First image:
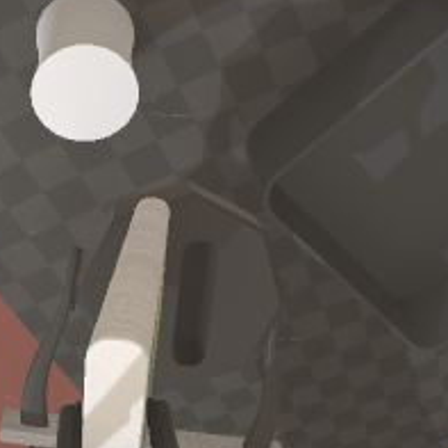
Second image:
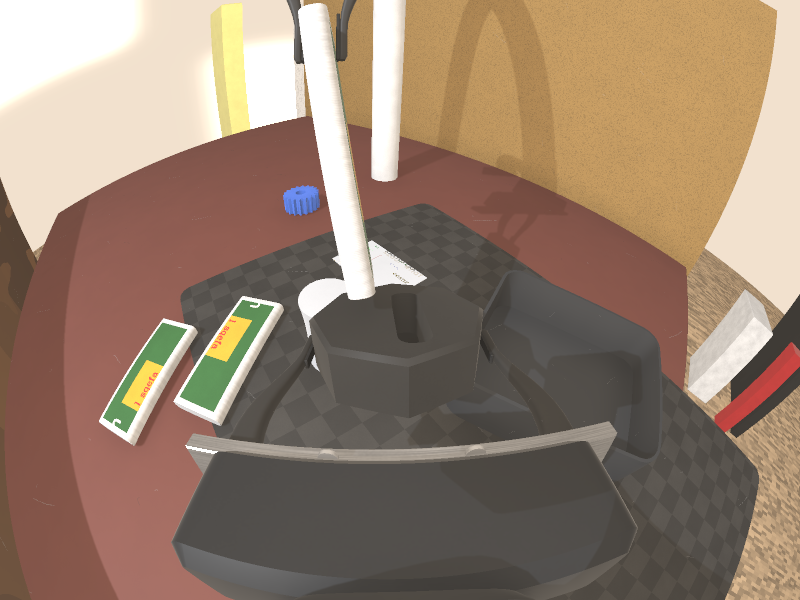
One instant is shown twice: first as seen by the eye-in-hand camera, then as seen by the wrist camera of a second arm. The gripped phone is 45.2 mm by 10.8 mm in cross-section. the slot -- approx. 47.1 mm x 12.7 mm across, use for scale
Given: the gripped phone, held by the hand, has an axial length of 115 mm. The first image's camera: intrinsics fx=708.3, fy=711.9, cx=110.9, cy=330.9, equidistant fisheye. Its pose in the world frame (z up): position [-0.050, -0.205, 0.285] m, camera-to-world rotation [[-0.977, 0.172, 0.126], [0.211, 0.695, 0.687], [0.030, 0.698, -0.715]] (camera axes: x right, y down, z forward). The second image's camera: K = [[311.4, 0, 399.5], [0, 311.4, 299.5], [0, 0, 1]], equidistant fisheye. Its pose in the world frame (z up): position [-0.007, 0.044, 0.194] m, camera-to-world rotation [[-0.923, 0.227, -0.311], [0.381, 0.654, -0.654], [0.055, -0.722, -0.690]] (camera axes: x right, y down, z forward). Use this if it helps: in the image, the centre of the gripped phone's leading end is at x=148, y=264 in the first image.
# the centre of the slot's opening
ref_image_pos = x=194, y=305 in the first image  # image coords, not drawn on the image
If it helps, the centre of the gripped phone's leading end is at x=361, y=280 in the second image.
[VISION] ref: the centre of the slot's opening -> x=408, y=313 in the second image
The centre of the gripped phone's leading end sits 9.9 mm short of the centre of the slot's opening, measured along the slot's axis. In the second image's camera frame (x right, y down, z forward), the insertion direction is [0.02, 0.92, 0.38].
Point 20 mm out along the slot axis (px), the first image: x=202, y=327
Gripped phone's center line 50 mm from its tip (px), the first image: x=137, y=321
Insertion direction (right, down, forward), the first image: [-0.02, -0.39, 0.92]
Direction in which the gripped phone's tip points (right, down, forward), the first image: [0.11, -0.38, 0.92]
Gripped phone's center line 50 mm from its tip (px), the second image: x=340, y=166
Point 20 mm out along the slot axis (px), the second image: x=408, y=266
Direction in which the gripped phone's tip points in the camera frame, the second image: [0.15, 0.91, 0.40]
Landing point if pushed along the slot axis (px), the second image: x=363, y=300
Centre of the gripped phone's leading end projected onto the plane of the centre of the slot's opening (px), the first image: x=146, y=256
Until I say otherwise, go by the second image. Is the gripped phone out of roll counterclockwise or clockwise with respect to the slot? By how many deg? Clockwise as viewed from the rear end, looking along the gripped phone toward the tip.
Counterclockwise, 1°
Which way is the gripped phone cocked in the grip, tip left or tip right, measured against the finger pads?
Right
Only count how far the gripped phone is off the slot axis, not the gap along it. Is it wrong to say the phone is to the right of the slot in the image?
Yes
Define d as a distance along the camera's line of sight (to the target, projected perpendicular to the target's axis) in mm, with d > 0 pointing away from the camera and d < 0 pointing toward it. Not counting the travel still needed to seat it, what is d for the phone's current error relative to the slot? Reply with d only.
16.0
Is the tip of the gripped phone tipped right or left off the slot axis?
Right
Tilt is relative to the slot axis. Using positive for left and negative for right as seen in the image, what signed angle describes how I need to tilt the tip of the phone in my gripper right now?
7°
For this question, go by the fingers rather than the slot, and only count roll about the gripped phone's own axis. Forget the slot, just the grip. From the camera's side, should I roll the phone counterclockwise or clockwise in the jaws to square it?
counterclockwise
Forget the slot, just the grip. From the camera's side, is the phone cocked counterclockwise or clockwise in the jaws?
clockwise
